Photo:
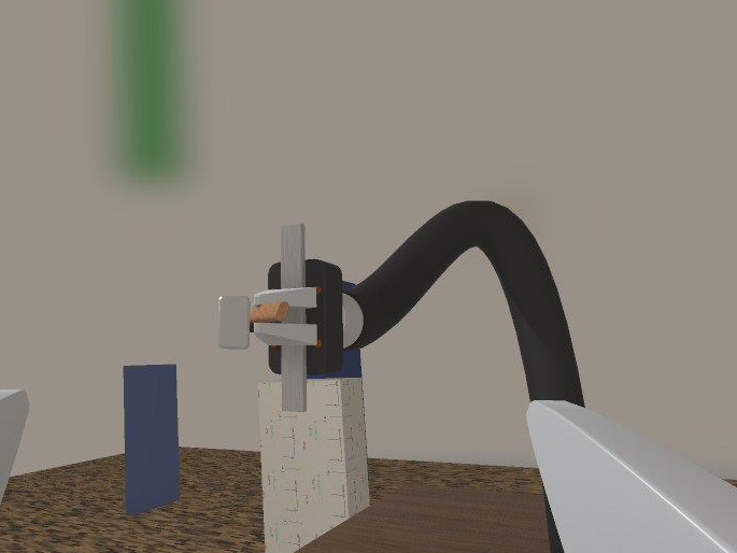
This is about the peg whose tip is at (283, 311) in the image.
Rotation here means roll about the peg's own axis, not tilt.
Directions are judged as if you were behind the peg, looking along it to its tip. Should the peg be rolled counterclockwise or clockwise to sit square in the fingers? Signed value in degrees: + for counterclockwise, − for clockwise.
-25.4
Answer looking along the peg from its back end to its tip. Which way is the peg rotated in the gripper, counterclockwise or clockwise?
counterclockwise
